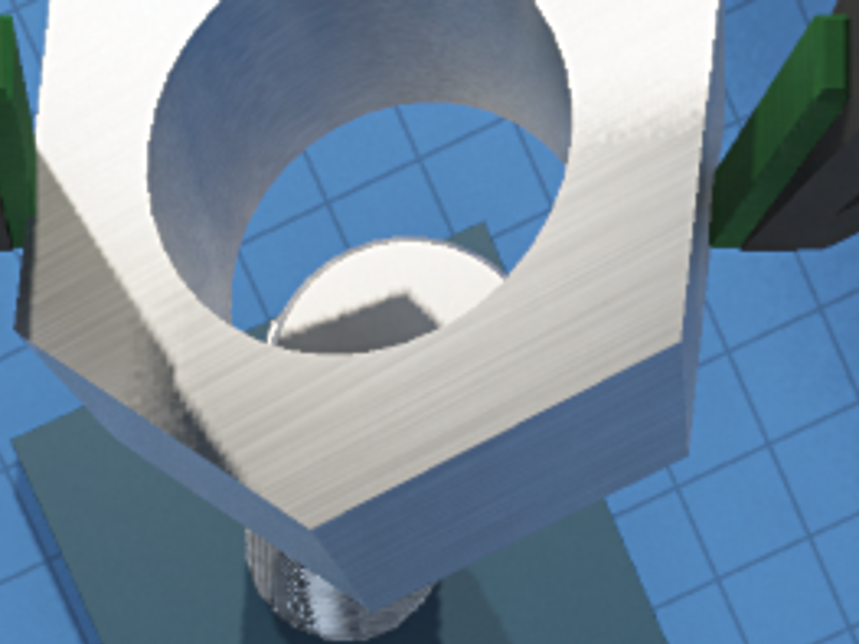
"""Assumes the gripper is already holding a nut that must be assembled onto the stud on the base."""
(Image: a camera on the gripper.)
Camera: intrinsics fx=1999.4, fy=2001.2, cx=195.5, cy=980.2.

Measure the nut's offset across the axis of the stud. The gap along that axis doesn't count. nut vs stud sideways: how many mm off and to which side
2 mm, left
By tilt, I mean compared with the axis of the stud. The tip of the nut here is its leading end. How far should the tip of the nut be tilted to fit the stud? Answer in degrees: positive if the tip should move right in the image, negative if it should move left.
-14°
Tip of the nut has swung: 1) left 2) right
2
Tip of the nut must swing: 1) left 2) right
1
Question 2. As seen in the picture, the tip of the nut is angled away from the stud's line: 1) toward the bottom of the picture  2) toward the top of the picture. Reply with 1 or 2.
1
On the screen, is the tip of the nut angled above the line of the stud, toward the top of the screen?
No
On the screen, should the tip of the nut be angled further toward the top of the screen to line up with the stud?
Yes
